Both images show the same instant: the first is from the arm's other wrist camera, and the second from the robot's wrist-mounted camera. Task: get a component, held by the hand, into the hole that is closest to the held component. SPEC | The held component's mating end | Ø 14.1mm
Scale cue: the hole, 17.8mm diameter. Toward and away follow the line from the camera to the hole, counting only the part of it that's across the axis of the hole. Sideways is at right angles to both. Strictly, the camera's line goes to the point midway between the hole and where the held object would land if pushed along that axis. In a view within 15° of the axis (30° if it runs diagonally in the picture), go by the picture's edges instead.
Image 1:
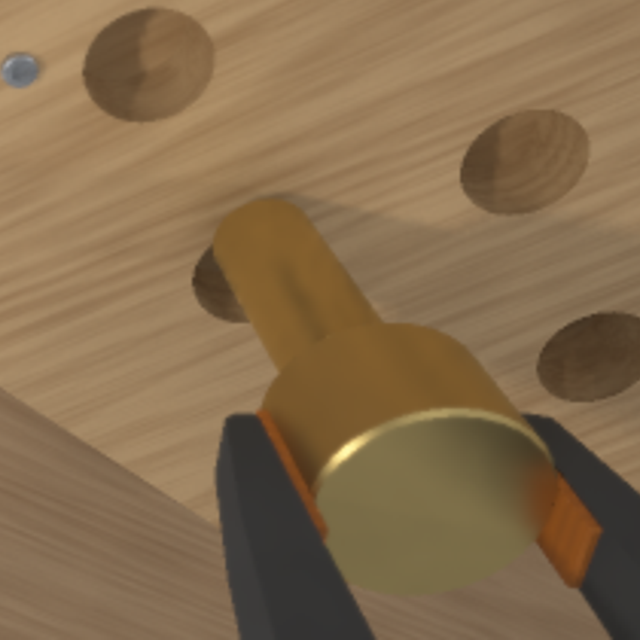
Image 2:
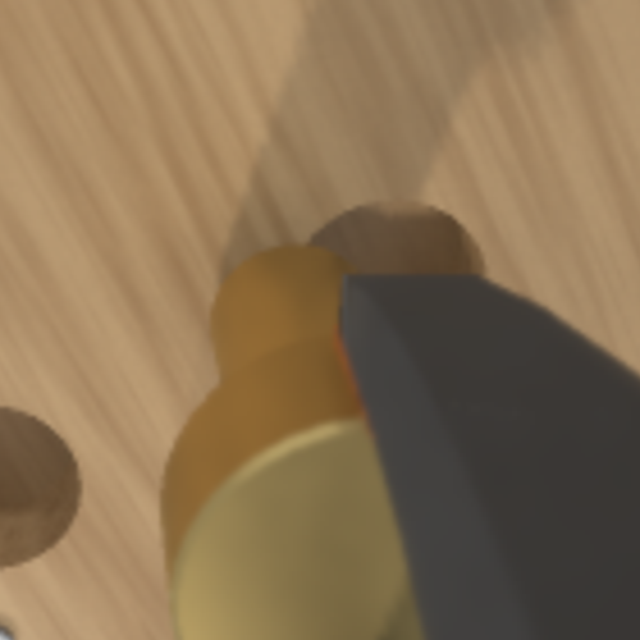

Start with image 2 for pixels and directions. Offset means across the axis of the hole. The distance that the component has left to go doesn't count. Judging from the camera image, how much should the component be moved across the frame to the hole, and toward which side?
8.2 mm toward the right
